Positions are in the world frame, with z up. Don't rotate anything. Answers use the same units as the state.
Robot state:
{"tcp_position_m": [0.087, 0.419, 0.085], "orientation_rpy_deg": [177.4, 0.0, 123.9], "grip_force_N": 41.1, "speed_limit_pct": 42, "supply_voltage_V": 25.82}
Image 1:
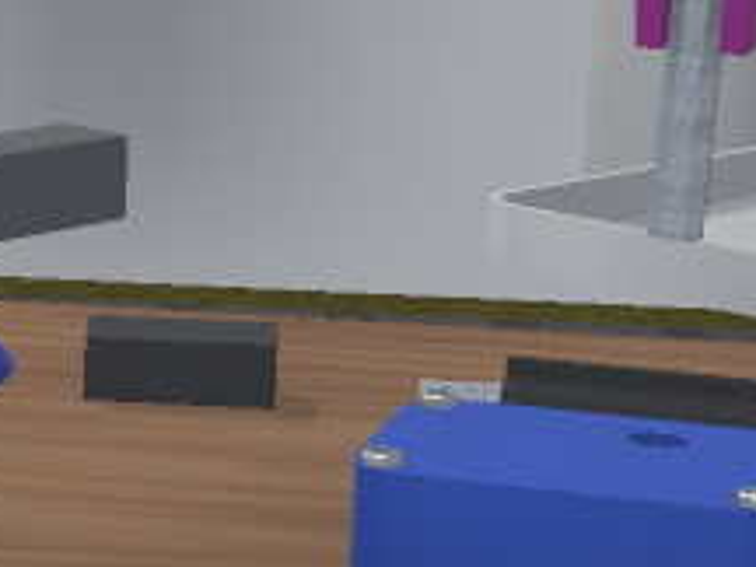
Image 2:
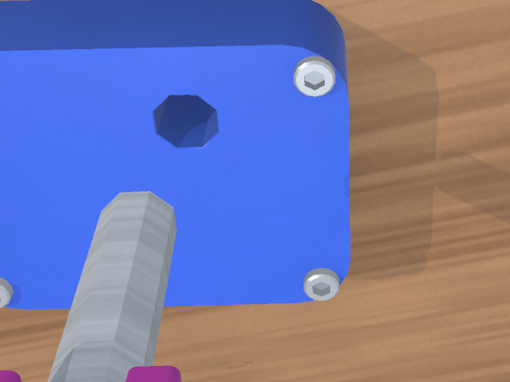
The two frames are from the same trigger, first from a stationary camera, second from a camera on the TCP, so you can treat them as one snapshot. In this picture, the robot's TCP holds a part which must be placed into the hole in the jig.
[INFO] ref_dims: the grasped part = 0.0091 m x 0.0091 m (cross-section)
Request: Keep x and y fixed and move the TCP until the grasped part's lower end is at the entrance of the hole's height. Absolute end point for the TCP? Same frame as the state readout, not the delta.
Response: [0.087, 0.419, 0.051]

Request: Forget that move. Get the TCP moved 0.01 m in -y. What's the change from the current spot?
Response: [0.000, -0.010, 0.000]

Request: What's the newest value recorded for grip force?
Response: 41.1 N
